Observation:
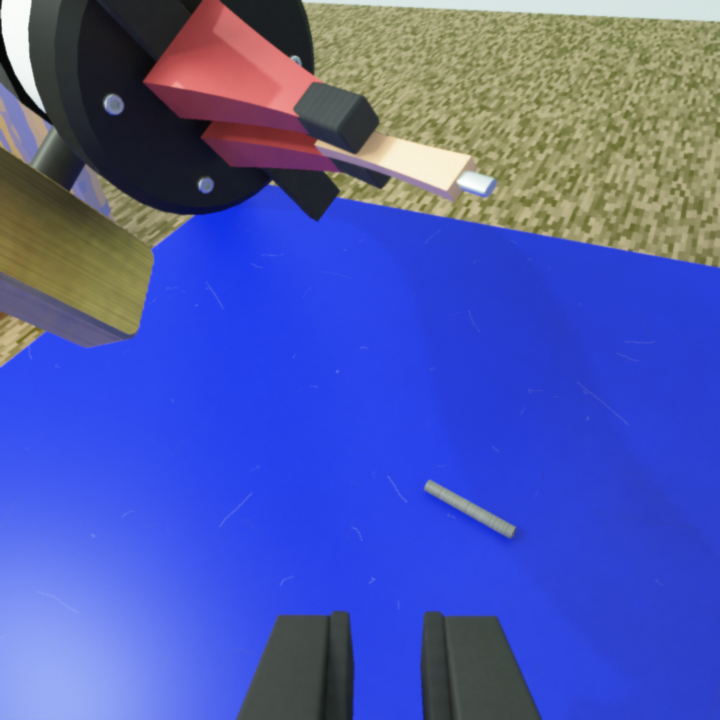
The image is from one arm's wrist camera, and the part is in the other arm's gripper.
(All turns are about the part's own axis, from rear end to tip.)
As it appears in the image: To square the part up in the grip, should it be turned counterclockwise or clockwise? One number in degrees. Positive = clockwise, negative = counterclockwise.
0
